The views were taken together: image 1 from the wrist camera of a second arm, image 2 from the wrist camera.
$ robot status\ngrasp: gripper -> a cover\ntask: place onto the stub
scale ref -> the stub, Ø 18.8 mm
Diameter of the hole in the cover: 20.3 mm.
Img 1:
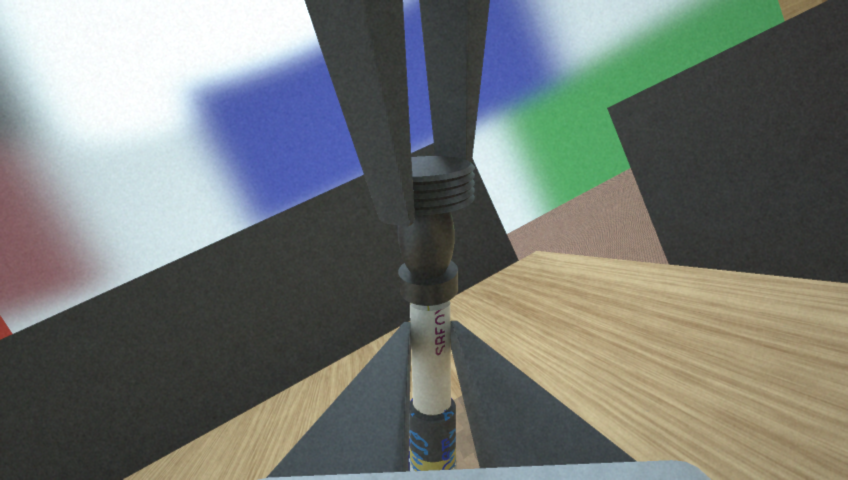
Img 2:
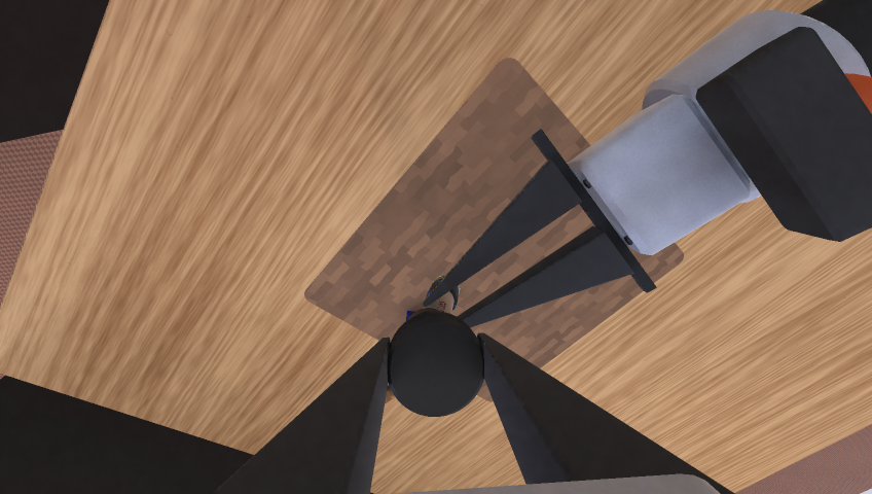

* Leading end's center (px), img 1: (429, 289)
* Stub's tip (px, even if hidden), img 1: (430, 298)
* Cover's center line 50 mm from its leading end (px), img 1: (423, 183)
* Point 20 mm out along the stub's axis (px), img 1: (429, 256)
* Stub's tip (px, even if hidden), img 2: (431, 326)
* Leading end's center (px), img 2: (427, 331)
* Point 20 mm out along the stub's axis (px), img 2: (426, 339)
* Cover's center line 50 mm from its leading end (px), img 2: (435, 361)
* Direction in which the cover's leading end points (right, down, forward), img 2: [-0.09, -0.02, 1.00]
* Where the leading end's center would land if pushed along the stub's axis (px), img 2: (428, 328)
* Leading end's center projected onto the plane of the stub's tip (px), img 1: (429, 296)
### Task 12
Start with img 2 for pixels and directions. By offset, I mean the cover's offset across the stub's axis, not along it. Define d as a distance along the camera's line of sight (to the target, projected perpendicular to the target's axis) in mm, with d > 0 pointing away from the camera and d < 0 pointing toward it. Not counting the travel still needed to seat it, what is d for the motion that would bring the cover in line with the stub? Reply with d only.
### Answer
-2.2
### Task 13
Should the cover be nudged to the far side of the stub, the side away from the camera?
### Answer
No
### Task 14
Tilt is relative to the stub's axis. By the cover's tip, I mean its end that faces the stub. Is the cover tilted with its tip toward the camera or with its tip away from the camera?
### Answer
It's tilted 10° with its tip away from the camera.
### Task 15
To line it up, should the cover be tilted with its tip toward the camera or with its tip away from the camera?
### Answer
Tilt it 10° with its tip toward the camera.
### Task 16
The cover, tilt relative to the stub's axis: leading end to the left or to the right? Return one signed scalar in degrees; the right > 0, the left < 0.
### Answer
-9
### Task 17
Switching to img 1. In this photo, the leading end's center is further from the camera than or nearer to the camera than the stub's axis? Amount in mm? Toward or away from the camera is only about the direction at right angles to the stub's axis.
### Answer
Further, 2.4 mm
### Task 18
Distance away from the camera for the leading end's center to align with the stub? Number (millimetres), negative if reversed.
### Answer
-2.4
